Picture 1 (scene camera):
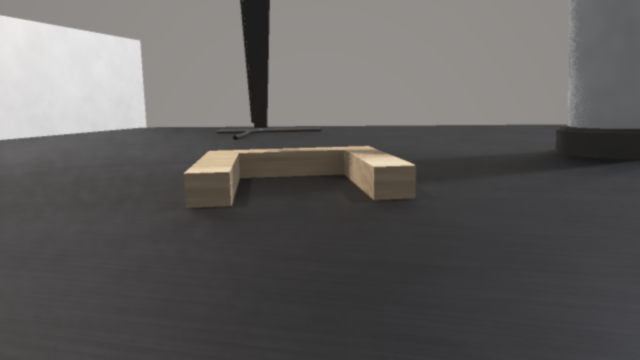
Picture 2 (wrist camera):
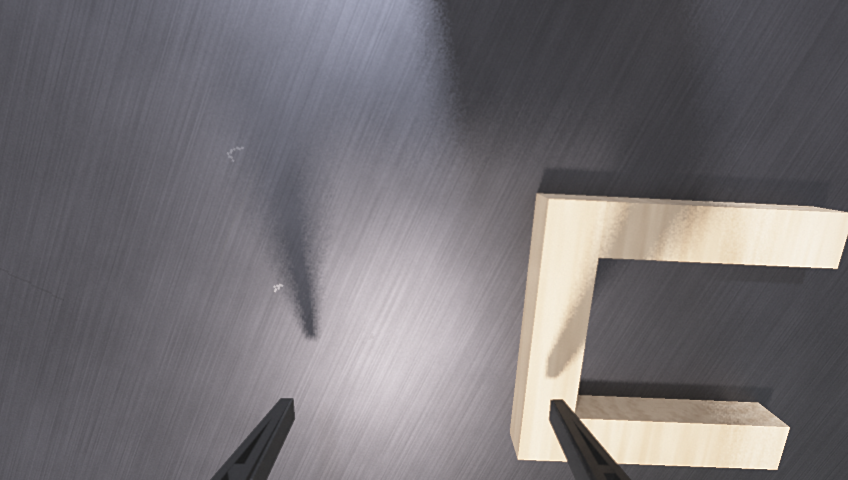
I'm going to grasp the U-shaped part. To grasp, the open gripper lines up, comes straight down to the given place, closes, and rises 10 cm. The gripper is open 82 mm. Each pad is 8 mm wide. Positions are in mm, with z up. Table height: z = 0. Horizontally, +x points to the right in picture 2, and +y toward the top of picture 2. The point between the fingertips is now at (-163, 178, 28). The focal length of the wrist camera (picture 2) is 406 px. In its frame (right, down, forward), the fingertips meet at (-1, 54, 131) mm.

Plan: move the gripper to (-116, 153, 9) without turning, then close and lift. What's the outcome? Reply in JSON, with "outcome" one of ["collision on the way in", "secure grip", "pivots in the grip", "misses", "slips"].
{"outcome": "collision on the way in"}

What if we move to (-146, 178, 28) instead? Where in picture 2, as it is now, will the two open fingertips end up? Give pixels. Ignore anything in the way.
(348, 408) and (602, 409)

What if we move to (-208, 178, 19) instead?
(172, 392) and (411, 393)

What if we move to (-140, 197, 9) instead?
(372, 328) and (602, 330)

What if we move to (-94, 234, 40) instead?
(528, 251) and (842, 252)
